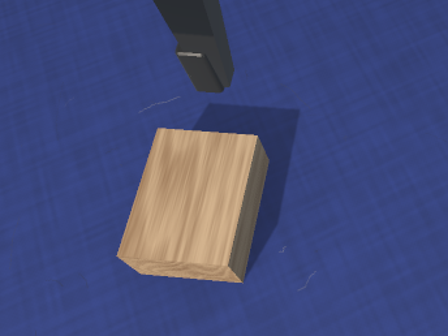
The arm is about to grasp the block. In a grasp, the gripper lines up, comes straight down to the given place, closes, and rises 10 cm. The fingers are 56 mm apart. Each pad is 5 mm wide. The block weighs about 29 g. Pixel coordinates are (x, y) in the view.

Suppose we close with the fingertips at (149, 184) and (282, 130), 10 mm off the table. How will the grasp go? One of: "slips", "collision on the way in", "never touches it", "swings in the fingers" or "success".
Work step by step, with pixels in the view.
Way in: clear.
The fingers overlap it by 14 mm from their tips.
They meet a corner or a slope.
That's too steep for friction to hold.
Answer: slips
